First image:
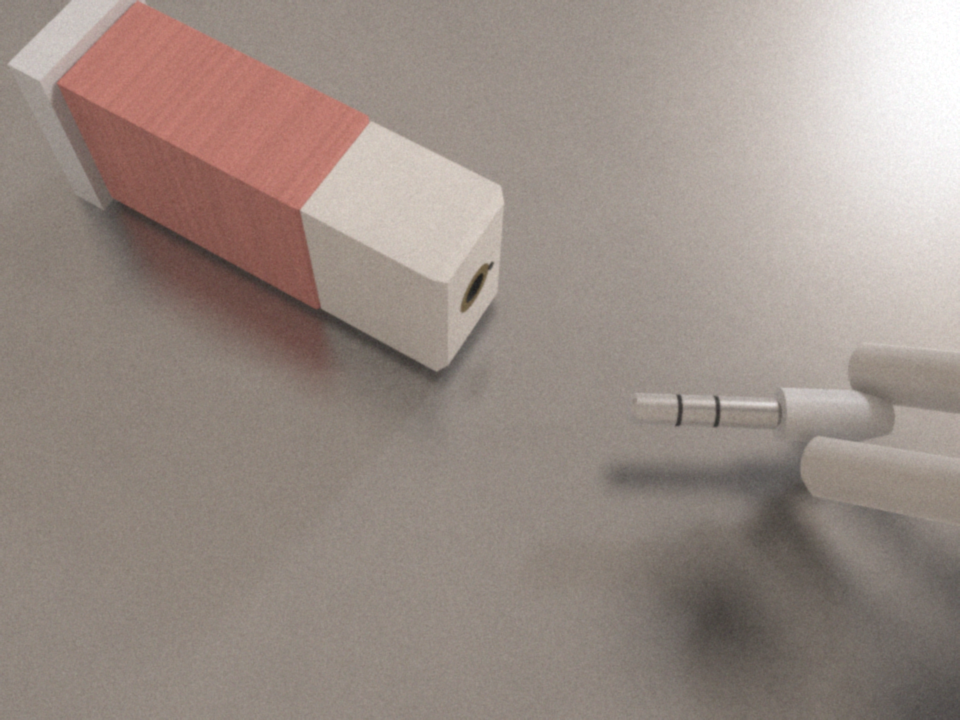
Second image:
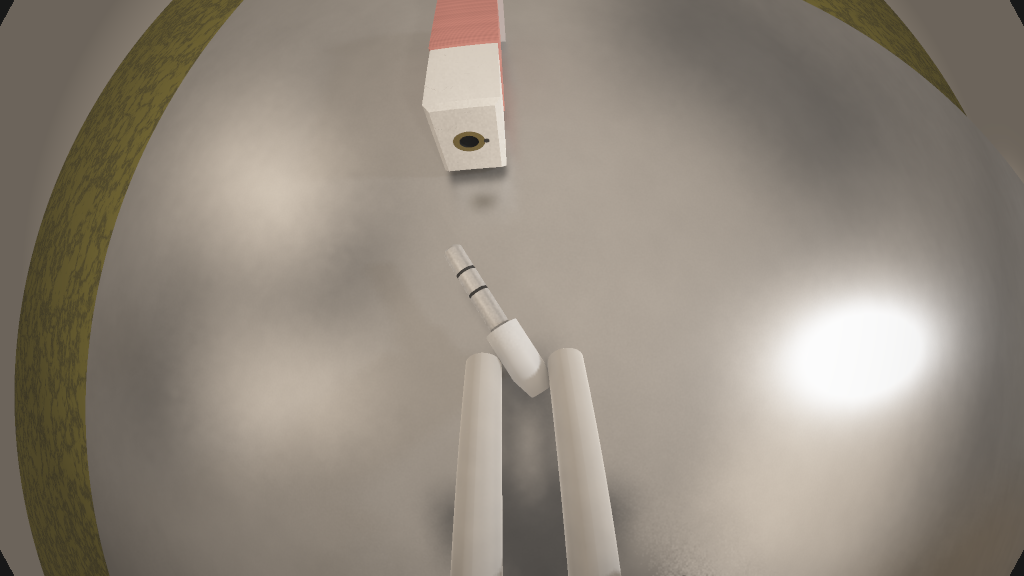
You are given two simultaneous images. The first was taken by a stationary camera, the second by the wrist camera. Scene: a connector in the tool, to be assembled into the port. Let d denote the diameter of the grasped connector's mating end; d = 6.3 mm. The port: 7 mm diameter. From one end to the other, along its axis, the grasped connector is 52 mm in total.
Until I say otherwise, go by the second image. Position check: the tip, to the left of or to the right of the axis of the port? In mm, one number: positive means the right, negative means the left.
-5.6
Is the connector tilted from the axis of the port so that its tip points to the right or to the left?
Left
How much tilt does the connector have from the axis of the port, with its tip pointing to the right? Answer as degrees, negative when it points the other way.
-29
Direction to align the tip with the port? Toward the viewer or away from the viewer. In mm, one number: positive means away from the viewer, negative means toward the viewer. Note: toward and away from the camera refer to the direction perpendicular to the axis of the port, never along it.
-4.2
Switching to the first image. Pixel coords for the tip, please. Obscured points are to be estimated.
(629, 408)
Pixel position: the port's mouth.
(474, 287)
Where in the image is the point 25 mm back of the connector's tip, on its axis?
(753, 413)
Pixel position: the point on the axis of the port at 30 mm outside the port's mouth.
(603, 355)
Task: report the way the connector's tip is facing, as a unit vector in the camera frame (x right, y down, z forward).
[-1.00, -0.04, -0.03]
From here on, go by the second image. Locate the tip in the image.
(451, 248)
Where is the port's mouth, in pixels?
(469, 141)
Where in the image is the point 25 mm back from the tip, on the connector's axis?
(492, 314)
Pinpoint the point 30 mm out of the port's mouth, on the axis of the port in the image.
(468, 215)
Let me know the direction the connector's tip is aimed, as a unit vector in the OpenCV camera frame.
[-0.54, -0.82, 0.21]
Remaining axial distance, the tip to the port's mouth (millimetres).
39.6 mm
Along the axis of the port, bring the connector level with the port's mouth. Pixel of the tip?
(453, 148)
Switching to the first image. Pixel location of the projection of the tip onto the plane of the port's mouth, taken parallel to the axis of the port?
(459, 317)
